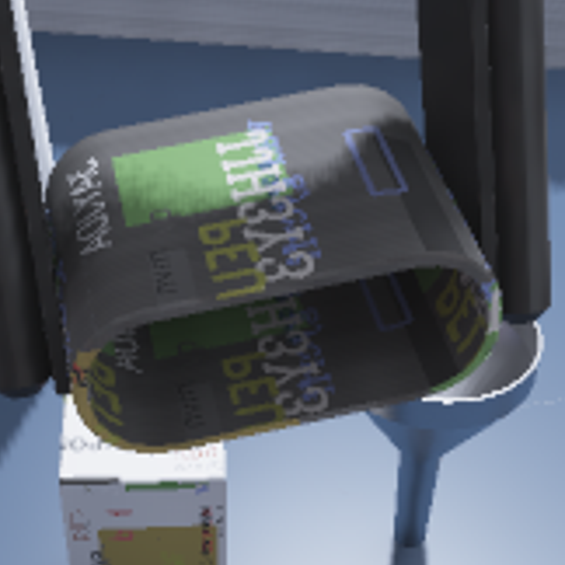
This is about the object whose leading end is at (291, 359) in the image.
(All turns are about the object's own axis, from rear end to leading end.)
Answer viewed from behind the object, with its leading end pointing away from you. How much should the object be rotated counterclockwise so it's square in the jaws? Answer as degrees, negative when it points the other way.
5
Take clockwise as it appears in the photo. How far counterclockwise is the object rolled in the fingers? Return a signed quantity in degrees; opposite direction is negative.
5
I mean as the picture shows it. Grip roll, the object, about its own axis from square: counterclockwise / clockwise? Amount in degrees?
Counterclockwise, 5°
